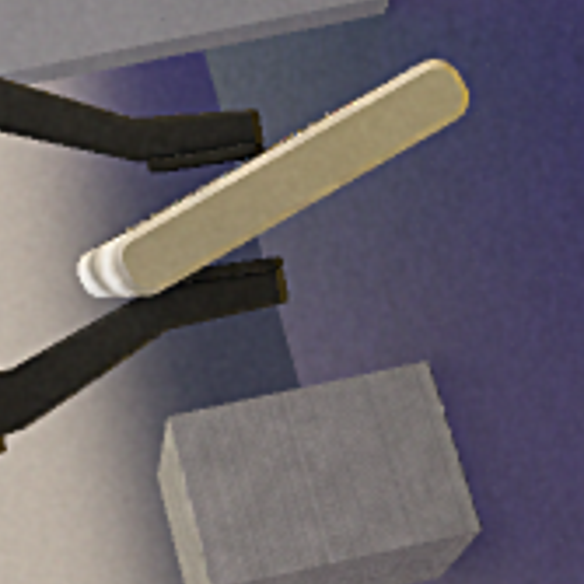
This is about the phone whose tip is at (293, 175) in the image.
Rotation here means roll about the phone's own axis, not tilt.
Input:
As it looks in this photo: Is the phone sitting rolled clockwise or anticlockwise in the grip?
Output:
Anticlockwise

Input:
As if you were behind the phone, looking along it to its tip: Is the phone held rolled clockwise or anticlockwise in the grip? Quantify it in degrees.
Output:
Clockwise, 21.8°
